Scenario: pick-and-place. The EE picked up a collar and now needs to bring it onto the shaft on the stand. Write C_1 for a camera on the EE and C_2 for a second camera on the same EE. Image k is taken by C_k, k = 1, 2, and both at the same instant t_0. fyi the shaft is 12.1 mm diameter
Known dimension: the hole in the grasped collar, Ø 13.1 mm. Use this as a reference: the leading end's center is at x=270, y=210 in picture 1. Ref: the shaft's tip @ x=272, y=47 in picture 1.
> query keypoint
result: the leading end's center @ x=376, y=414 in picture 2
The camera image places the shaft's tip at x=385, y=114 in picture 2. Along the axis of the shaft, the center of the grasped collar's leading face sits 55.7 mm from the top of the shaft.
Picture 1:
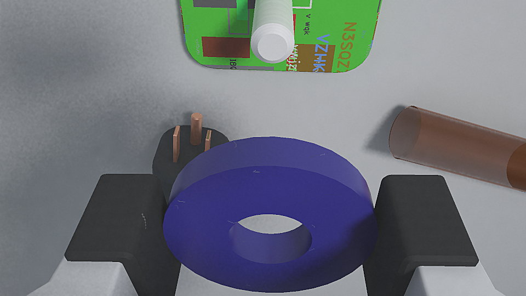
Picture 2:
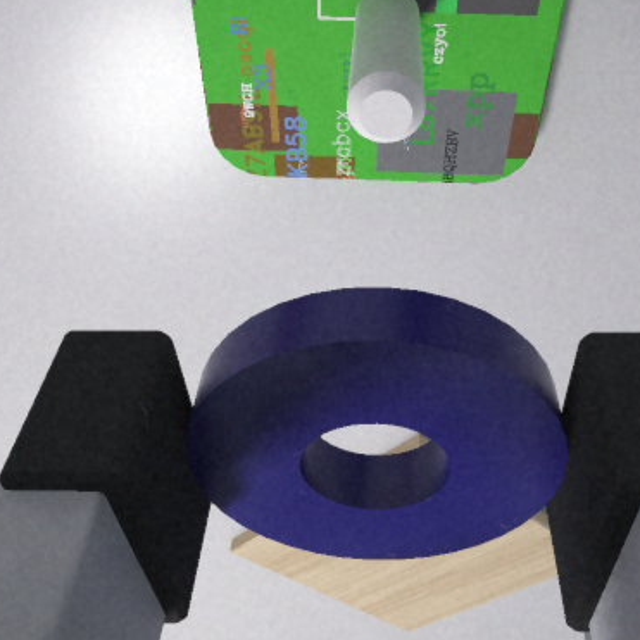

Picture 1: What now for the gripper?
It's lined up and straight, so guide it straight on.
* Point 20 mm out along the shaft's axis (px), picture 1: x=271, y=89
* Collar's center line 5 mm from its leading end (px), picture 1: x=269, y=235
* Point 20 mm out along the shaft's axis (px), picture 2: x=384, y=192
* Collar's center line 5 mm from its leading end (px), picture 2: x=375, y=460
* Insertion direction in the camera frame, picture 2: [0.03, -0.67, 0.74]
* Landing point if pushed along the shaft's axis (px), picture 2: x=382, y=114
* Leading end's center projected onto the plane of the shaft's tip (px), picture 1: x=274, y=47

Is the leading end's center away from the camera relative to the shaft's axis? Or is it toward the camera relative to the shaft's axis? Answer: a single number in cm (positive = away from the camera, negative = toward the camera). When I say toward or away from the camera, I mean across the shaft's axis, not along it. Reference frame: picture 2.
0.0

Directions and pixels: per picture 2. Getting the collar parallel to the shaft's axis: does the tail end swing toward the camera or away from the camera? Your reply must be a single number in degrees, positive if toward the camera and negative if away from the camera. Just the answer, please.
0
